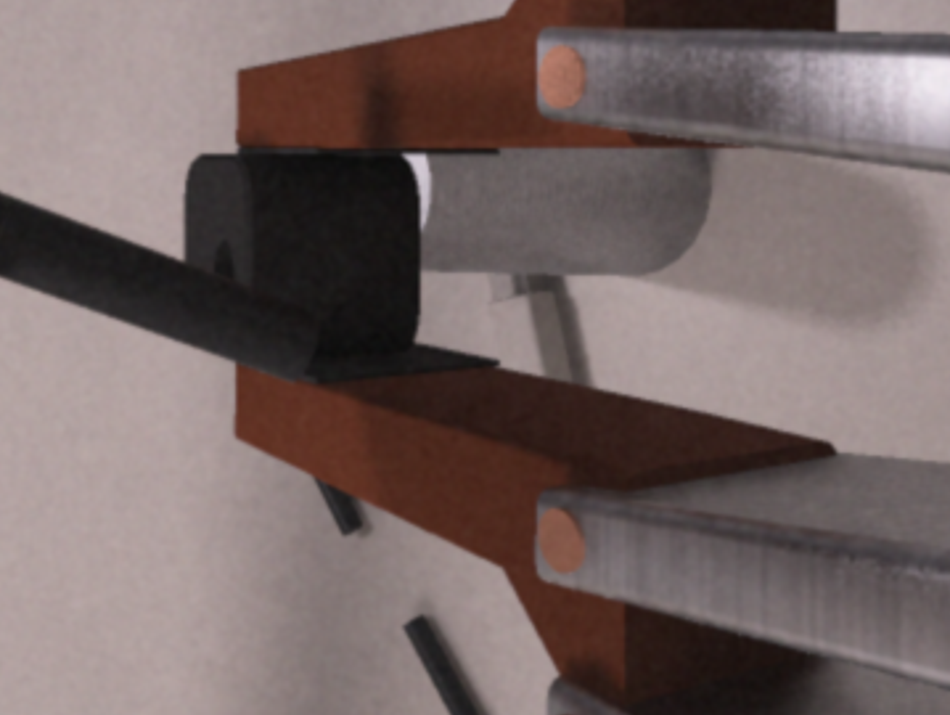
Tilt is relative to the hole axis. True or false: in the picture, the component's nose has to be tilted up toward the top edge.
True
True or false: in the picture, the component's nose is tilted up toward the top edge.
False
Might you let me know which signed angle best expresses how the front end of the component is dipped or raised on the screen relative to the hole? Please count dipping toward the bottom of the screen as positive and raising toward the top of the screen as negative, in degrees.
+22°
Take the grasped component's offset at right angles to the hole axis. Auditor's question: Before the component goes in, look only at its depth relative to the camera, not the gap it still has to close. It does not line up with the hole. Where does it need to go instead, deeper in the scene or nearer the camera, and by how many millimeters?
Deeper in the scene, 28.1 mm
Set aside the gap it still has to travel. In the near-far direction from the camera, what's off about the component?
It's too near the camera.
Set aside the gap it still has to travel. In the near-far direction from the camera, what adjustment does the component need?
Move it farther from the camera.
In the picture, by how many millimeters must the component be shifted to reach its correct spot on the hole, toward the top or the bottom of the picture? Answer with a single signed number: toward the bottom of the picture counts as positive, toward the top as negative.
-7.0 mm
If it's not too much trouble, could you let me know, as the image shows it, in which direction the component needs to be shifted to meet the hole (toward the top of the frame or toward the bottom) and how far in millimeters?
Toward the top of the frame, 7.0 mm
